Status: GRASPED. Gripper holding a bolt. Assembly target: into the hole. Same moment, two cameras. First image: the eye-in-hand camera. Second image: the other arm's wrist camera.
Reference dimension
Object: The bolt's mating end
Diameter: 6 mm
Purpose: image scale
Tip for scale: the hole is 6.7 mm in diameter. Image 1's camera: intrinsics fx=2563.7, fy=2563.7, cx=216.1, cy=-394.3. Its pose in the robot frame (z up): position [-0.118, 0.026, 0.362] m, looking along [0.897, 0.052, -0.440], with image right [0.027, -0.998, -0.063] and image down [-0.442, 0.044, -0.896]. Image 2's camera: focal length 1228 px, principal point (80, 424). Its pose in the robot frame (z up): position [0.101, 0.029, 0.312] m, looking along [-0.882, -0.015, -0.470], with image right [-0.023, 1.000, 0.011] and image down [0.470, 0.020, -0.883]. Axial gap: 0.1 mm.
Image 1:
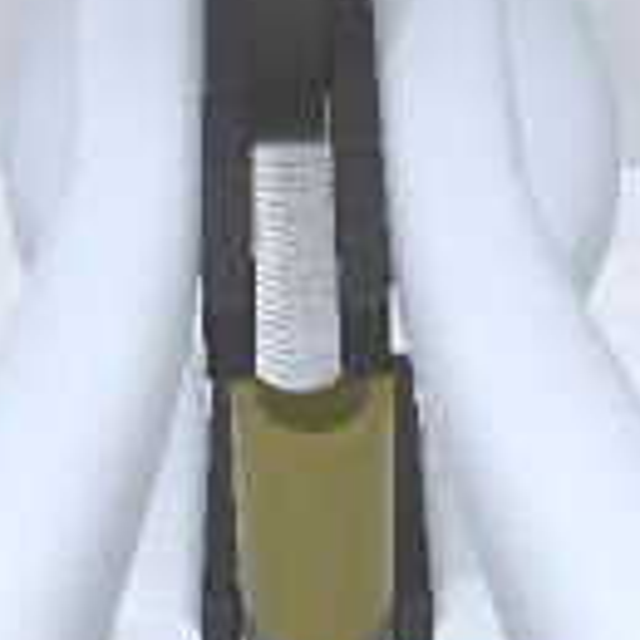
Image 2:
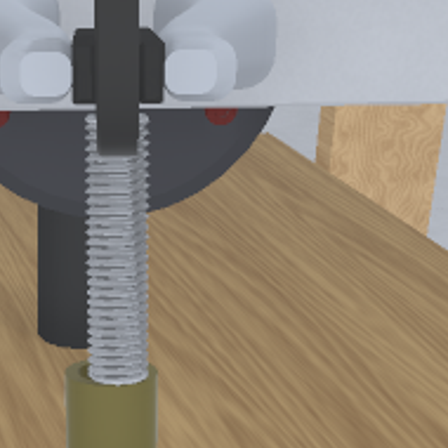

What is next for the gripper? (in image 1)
Move the bolt 0.7 mm right and 2.1 mm towards the camera. Then push it straight in.
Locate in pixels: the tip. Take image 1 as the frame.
(299, 352)
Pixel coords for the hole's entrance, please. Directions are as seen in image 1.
(311, 383)
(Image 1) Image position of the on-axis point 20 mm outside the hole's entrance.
(305, 127)
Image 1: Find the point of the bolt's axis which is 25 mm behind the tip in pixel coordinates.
(290, 26)
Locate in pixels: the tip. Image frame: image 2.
(118, 376)
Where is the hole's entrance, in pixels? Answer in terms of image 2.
(111, 371)
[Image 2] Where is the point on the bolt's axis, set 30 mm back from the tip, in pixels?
(116, 55)
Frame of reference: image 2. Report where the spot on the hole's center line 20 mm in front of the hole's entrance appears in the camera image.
(109, 167)
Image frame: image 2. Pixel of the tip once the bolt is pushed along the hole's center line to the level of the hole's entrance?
(118, 377)
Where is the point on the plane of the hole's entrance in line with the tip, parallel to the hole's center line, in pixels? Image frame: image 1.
(299, 353)
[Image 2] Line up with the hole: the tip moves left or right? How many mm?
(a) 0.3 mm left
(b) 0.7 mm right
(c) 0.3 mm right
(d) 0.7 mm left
d
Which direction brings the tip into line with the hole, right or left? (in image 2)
left
